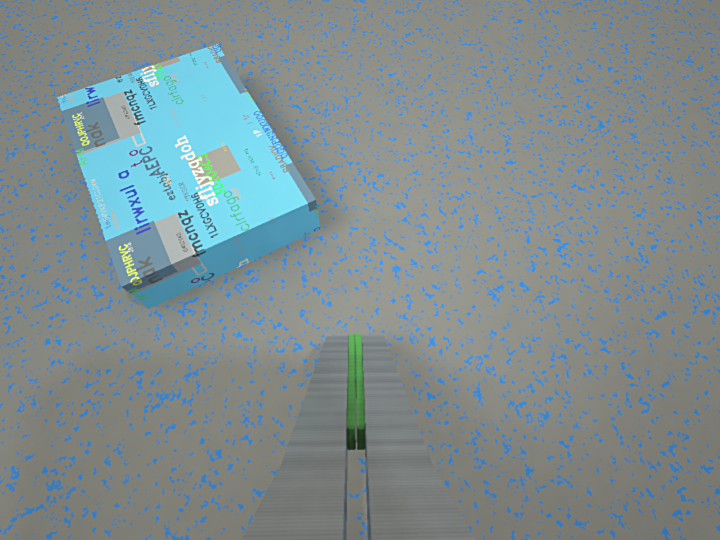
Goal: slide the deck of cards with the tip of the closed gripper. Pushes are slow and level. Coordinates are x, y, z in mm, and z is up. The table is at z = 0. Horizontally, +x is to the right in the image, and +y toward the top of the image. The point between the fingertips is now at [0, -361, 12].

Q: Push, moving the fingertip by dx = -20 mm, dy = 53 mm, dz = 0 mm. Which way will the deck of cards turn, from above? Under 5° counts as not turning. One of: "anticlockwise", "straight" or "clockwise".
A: anticlockwise

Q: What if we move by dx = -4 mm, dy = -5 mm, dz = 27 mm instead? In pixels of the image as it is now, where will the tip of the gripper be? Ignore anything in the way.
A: [335, 328]

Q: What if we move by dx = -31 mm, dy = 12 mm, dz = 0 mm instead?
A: [249, 304]
